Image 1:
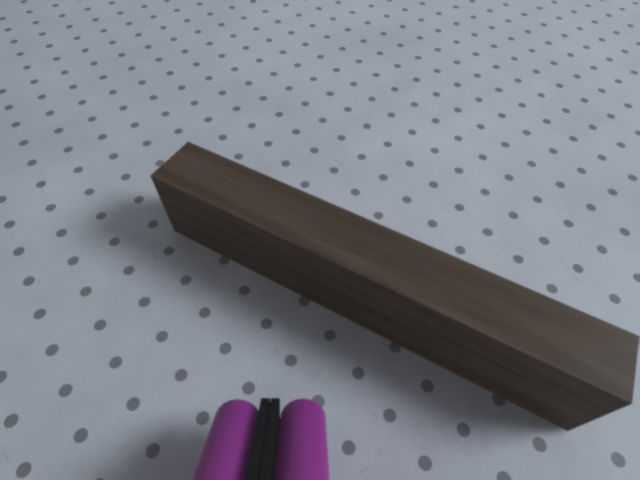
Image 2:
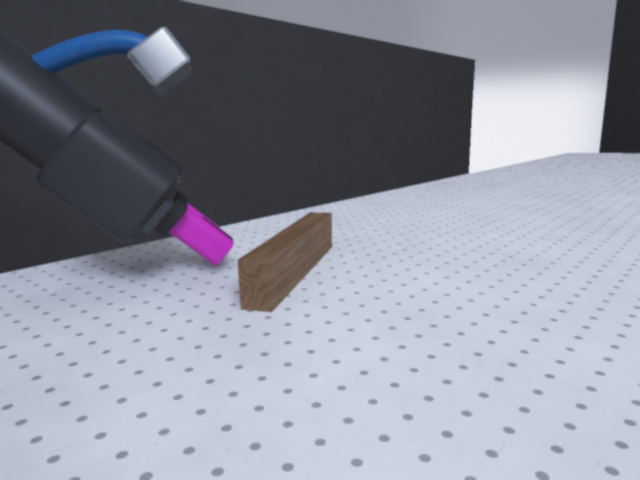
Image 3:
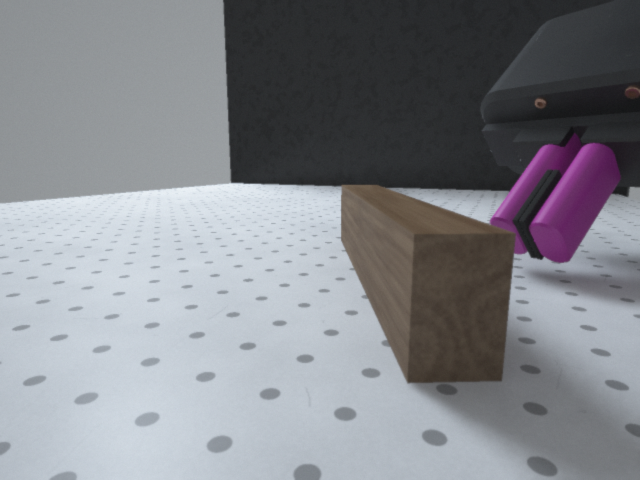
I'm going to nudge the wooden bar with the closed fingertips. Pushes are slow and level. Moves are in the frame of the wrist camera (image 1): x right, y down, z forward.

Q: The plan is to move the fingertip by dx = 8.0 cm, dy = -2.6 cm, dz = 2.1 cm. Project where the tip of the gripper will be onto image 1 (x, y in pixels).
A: (535, 320)

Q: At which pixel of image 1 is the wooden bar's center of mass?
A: (360, 272)

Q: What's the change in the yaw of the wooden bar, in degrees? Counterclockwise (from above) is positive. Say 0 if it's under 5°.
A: 19
